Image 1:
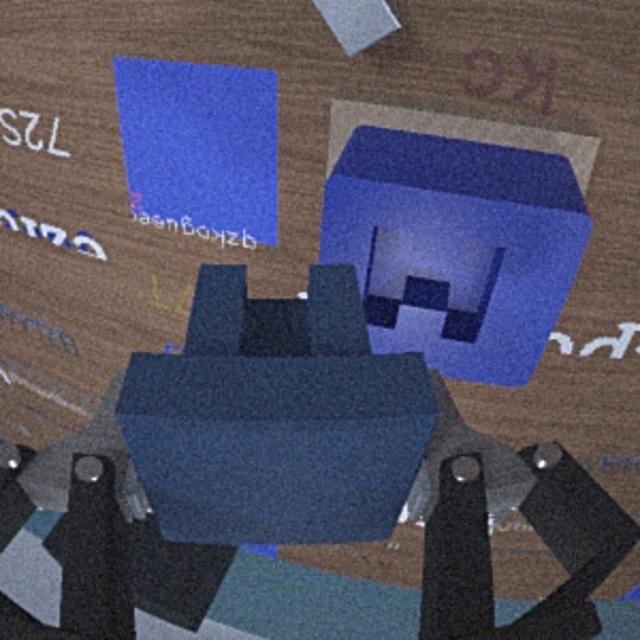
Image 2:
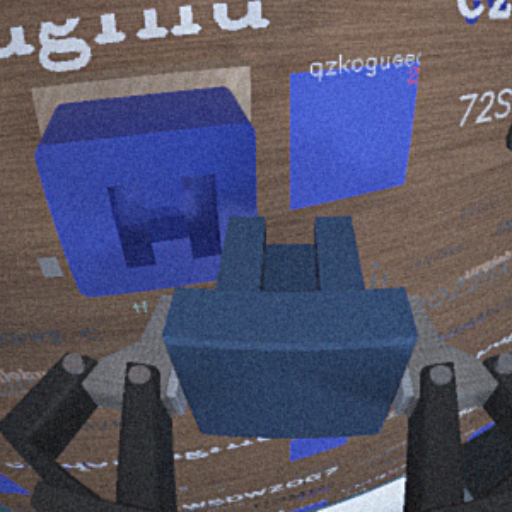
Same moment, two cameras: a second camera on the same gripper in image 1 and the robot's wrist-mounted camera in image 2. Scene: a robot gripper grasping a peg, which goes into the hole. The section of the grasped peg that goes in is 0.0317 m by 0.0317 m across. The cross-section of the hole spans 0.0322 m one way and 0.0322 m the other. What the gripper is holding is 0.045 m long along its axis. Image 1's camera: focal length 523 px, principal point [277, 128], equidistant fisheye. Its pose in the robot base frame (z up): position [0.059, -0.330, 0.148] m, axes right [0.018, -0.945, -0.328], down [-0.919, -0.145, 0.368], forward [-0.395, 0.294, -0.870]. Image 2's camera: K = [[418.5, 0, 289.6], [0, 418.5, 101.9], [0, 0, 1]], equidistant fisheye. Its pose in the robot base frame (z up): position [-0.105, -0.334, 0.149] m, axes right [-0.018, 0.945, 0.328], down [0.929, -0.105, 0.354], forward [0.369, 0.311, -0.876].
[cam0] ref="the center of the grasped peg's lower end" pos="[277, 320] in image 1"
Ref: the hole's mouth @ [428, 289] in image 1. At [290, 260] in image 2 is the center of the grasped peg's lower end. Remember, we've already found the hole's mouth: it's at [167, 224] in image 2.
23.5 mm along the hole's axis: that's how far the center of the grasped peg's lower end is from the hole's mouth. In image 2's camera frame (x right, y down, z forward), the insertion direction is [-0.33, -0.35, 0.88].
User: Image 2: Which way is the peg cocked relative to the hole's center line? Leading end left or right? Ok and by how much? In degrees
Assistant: Right, 19°
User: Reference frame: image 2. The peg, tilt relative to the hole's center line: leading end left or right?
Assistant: Right
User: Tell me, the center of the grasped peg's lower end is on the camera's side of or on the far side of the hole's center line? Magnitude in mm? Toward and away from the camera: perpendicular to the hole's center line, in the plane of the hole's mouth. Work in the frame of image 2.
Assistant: Far side, 7.2 mm
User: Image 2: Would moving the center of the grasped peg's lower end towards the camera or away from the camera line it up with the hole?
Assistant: Towards
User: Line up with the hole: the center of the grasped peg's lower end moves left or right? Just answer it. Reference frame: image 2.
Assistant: Left
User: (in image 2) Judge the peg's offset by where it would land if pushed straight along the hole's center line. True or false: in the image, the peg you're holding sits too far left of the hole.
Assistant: False
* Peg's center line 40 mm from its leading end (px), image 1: [277, 476]
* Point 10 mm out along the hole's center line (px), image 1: [424, 315]
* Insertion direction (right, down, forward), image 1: [0.33, -0.37, 0.87]
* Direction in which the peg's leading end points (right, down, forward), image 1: [0.00, -0.38, 0.92]
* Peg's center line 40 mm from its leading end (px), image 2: [290, 384]
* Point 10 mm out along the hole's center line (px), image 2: [170, 244]
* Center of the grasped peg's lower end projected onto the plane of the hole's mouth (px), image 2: [266, 213]
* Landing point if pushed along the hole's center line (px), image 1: [307, 260]
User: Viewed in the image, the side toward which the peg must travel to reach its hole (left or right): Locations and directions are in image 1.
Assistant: Right
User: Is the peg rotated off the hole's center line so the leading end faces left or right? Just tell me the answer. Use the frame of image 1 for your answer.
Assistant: Left
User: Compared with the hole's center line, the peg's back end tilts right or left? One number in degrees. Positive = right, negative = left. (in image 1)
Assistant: 19
